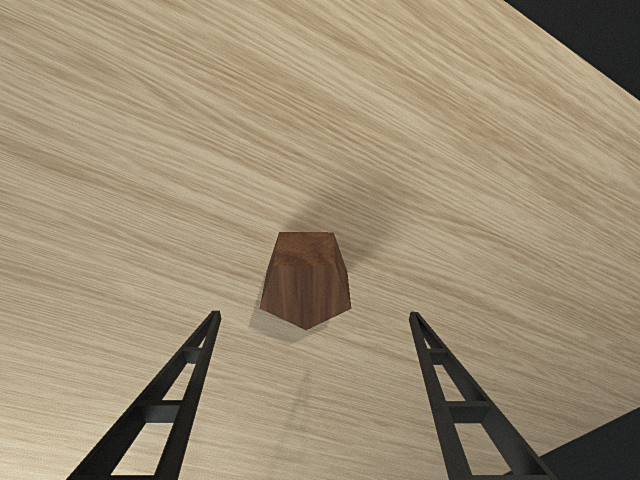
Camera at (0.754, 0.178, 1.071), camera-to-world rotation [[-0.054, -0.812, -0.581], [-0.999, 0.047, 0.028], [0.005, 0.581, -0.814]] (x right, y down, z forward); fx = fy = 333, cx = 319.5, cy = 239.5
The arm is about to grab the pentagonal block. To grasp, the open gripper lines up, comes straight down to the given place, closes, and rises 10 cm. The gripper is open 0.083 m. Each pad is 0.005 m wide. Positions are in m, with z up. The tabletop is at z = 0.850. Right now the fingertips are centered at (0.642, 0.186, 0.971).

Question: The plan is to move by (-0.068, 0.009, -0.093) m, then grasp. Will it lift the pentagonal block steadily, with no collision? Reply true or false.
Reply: true

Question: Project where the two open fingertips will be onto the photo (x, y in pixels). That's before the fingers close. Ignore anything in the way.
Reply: (257, 283) and (363, 284)

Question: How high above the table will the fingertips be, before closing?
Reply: 0.028 m

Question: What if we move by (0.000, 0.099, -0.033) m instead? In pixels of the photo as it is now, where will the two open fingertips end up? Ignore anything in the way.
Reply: (48, 274) and (206, 275)

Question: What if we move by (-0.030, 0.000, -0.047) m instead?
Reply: (250, 290) and (387, 290)

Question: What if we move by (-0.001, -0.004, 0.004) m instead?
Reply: (229, 322) and (421, 323)

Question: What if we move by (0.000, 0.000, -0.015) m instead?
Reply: (228, 290) and (402, 291)
